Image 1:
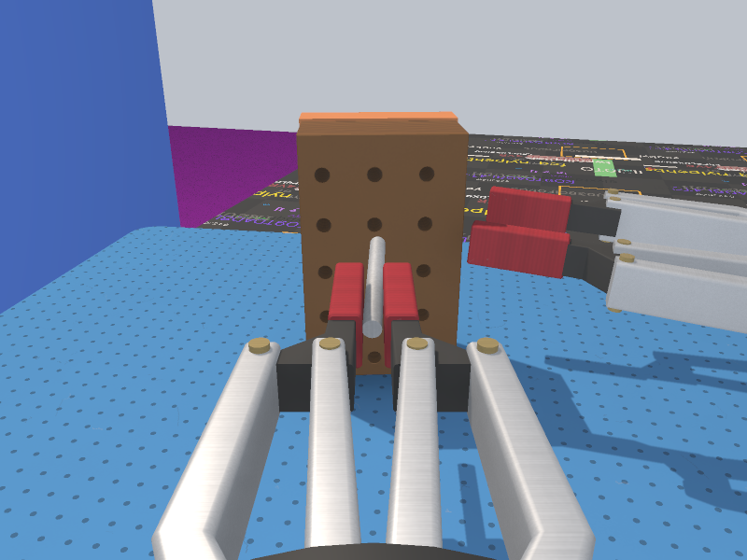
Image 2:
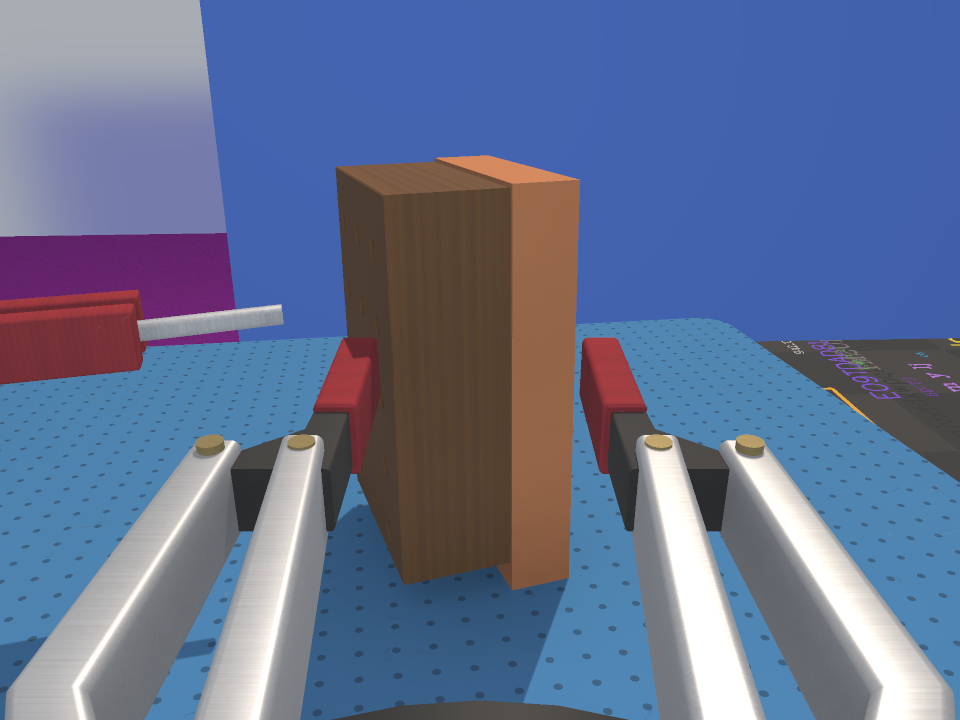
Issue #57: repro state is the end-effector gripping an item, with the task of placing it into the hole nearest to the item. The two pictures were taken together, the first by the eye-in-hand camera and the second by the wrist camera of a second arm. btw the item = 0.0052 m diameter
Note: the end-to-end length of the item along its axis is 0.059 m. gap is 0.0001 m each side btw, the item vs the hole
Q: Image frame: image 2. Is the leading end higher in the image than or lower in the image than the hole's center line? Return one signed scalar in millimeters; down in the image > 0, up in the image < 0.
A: 0
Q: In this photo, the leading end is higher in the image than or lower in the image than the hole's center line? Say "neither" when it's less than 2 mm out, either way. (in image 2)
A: neither
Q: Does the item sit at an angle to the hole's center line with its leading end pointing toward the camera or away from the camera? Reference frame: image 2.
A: Toward
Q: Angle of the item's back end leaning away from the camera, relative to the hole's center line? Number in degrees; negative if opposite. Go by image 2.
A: 5
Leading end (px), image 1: (377, 243)
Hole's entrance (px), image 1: (374, 224)
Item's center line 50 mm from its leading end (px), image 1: (373, 312)
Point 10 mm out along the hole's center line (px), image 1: (375, 233)
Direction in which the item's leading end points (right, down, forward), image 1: [0.03, -0.43, 0.90]
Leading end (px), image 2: (282, 314)
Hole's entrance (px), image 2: (361, 306)
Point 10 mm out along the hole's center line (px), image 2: (324, 310)
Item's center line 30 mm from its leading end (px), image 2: (159, 328)
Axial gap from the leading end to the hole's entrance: 21 mm
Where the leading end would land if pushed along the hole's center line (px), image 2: (362, 306)
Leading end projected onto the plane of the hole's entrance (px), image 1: (375, 224)
